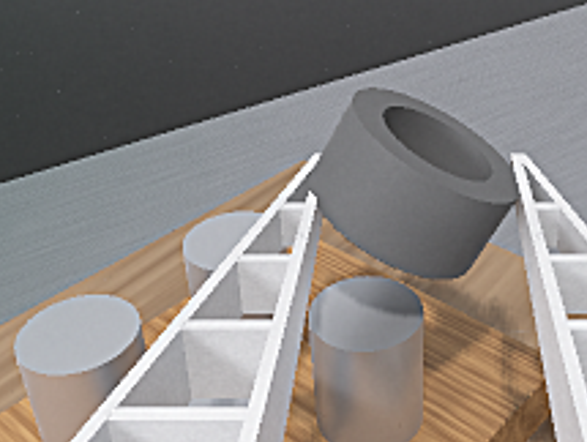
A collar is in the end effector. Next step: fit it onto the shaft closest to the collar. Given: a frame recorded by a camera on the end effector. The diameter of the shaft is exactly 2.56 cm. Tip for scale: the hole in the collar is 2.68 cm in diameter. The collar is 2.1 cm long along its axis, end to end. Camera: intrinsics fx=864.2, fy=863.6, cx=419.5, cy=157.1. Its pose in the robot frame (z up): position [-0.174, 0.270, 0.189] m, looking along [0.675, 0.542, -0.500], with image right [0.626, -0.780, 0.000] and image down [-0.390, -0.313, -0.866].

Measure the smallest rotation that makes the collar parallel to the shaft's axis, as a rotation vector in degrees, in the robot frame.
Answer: [-19, -22, 0]

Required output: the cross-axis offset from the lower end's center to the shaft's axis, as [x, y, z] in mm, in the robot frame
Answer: [-11.4, -1.9, 0.0]

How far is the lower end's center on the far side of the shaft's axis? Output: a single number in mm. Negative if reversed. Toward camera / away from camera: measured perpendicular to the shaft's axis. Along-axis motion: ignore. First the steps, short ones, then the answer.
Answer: Lower end at (391, 217), shaft at (366, 311)
Gap along the axis ≈ 18.2 mm
Pushed straight on, it lands at (393, 283)
Its miss has a component of 27.5 px to the far side
Scale that way ≈ 2.82 px/mm
Offset = 27.5 / 2.82 = 9.8 mm
Answer: 9.8

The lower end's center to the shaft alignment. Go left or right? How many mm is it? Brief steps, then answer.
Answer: Lower end at (391, 217), shaft at (366, 311)
Gap along the axis ≈ 18.2 mm
Pushed straight on, it lands at (393, 283)
Its miss has a component of 27.8 px right
Scale that way ≈ 4.42 px/mm
Offset = 27.8 / 4.42 = 6.3 mm
Answer: 6.3 mm left

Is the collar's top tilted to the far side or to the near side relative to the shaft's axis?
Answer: Far side
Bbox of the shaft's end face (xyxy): [308, 276, 423, 351]
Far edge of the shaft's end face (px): (365, 276)
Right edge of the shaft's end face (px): (423, 309)
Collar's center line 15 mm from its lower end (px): (425, 164)
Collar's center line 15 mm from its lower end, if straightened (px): (390, 159)
